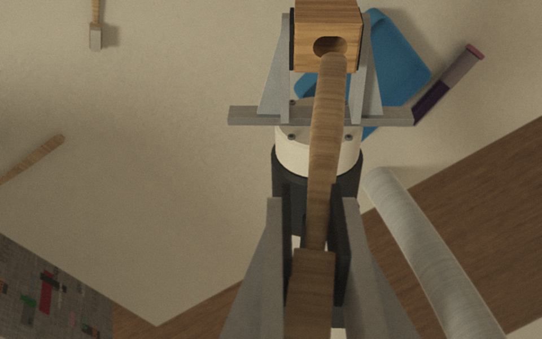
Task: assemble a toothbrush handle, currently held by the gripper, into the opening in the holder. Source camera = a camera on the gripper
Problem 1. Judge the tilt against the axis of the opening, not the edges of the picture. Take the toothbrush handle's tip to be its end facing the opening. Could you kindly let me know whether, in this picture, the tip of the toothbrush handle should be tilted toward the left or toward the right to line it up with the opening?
The tip should be tilted toward the left.
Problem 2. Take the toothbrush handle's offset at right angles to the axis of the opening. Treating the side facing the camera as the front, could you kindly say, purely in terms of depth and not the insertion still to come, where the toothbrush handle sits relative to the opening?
In front of it
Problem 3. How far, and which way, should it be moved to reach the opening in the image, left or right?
1.3 mm left
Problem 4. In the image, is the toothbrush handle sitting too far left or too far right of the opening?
Right
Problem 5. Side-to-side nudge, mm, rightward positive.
-1.3 mm
